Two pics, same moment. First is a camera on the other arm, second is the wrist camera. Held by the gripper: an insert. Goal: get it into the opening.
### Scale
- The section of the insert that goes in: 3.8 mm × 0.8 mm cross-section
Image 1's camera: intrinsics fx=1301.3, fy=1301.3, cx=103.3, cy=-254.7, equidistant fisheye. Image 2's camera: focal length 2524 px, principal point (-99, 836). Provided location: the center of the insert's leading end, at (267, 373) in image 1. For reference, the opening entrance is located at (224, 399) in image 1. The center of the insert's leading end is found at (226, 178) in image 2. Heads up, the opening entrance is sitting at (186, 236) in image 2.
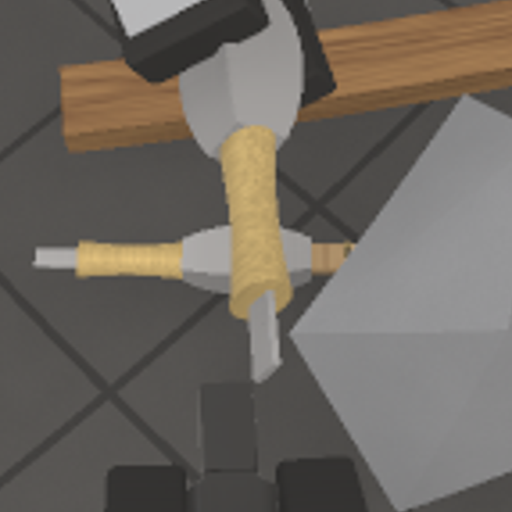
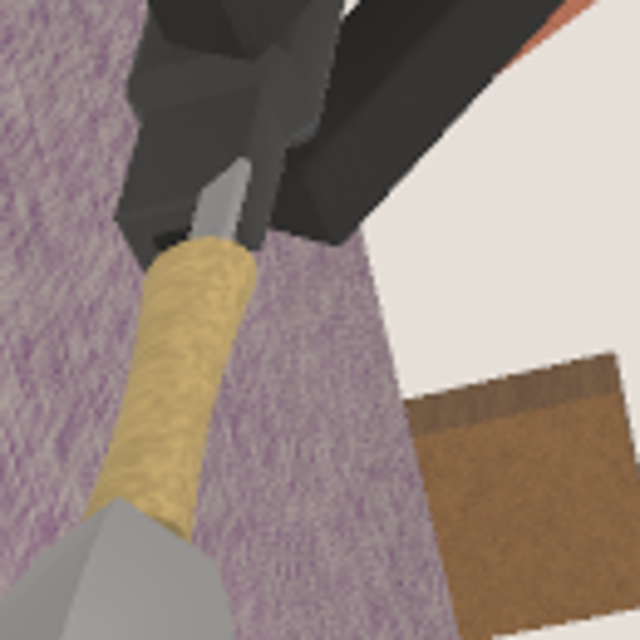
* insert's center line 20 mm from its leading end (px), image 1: (252, 207)
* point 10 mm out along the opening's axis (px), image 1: (219, 314)
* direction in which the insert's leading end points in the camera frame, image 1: [-0.01, 0.53, -0.85]
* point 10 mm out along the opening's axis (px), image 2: (155, 358)
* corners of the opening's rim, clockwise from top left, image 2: (149, 235), (216, 221), (225, 238), (157, 252)
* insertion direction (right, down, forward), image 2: [0.24, -0.81, 0.53]
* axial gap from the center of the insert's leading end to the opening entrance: 0.4 mm
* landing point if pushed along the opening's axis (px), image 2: (227, 173)
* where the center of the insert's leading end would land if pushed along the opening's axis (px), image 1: (267, 377)

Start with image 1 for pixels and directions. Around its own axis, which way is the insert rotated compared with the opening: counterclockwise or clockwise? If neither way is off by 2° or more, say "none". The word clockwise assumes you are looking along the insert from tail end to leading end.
counterclockwise

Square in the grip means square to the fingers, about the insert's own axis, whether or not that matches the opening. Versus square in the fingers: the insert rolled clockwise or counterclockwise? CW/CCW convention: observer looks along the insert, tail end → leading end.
clockwise

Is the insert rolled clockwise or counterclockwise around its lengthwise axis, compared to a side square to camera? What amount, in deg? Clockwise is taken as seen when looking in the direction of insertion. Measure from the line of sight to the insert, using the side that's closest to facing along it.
Hard to tell from this view: somewhere between 2° clockwise and 38° counterclockwise. I'd look again from closer, or from another side.

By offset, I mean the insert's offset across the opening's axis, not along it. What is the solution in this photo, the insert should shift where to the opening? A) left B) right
A

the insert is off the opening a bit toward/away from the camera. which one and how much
toward, 3.8 mm

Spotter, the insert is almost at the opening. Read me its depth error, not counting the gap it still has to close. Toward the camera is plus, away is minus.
+3.8 mm

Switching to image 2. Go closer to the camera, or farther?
Farther.

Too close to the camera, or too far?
Too close.
